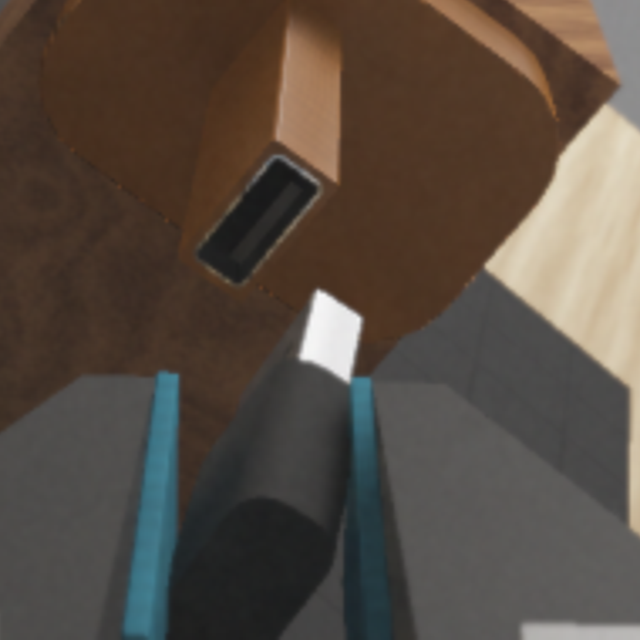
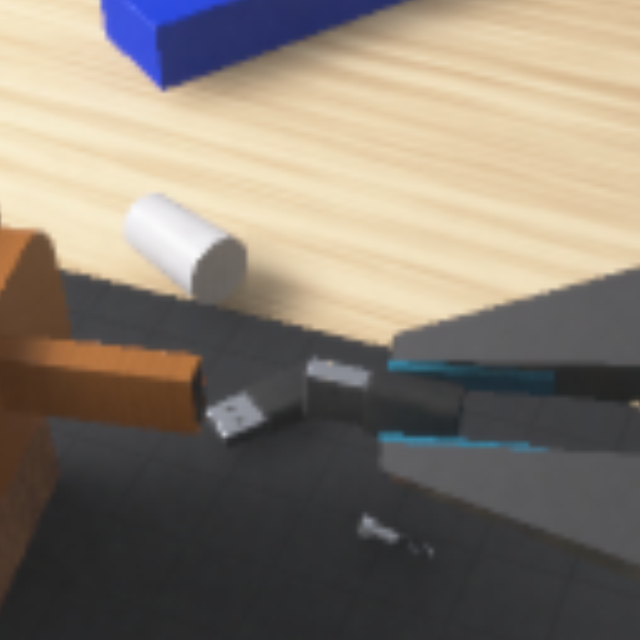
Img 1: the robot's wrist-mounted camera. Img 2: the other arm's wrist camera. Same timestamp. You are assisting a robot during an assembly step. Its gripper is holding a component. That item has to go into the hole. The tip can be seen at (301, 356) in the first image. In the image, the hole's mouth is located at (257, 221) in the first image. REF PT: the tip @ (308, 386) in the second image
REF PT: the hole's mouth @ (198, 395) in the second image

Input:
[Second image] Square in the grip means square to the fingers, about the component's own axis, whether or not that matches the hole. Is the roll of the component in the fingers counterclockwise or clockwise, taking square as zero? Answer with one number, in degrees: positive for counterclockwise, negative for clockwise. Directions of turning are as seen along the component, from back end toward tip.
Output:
-30
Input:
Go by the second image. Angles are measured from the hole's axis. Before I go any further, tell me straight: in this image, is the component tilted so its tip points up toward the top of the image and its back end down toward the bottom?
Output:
Yes
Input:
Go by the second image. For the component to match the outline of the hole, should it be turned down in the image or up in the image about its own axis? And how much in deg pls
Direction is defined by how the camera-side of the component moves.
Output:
Up, 5°
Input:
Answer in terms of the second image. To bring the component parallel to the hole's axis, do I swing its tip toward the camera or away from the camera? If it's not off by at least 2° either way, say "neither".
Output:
neither
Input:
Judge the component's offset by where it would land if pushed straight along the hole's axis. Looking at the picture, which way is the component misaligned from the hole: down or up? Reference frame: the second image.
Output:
Up
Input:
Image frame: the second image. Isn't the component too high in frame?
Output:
Yes
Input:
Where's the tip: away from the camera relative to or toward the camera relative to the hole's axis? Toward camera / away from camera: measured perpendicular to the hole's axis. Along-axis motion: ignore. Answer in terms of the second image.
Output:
Away
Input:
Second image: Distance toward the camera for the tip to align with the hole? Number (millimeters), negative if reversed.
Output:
2
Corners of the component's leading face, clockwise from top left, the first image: (316, 288), (363, 317), (286, 423), (240, 394)
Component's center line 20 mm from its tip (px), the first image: (264, 501)
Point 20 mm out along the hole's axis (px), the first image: (245, 327)
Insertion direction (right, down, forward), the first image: [0.04, -0.24, 0.97]
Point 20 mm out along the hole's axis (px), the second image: (297, 407)
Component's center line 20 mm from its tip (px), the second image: (408, 408)
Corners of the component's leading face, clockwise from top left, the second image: (311, 357), (311, 397), (304, 414), (305, 374)
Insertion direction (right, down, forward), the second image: [-0.96, -0.11, 0.24]
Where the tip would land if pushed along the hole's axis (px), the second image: (204, 374)
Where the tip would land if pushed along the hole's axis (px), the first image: (308, 240)
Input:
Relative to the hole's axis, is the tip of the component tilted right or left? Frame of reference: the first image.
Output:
Right
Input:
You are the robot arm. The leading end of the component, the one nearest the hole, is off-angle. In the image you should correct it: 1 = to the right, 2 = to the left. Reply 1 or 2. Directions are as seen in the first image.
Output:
2
